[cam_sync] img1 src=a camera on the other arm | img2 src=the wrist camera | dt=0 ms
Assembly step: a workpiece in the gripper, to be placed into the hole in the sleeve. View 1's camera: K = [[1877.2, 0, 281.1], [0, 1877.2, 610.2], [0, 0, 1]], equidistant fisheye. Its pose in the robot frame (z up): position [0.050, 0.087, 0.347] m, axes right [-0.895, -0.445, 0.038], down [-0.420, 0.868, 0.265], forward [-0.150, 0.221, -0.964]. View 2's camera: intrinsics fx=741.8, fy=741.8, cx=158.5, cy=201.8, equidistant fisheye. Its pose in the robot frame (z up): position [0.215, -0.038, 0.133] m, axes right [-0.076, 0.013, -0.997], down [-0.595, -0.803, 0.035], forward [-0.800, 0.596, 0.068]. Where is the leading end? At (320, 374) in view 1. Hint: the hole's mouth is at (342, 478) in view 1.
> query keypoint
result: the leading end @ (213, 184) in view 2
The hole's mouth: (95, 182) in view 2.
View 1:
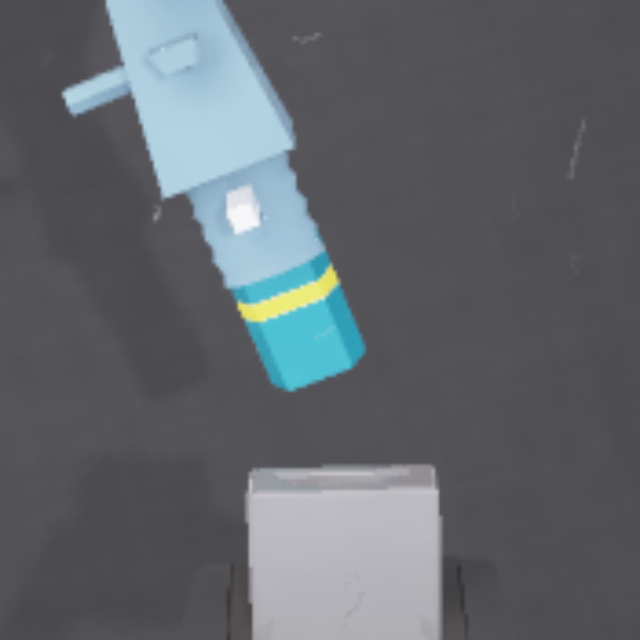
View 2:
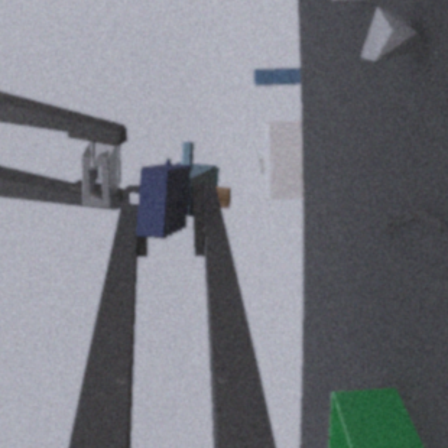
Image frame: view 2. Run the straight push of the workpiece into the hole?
No. Swing the workpiece's rear end 14° to the right and 17° further from the camera, pivoting on its leading end. Shift the workpiece 36.9 mm to the left and 12.8 mm further from the camera. Then push it straight in.

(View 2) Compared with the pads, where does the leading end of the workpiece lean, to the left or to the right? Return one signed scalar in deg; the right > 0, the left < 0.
14
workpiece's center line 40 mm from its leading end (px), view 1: (186, 59)
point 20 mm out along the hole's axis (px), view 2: (83, 208)
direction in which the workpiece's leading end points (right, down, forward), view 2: [0.26, -0.08, 0.96]
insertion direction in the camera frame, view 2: [0.12, -0.42, 0.90]
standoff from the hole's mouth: 1.7 mm
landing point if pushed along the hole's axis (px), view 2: (213, 182)
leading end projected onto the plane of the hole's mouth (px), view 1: (320, 388)

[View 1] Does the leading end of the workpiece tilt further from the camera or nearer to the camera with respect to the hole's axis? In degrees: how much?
further, 9°

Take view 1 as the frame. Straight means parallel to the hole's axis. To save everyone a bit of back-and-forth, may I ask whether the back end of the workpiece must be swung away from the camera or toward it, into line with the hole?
Away
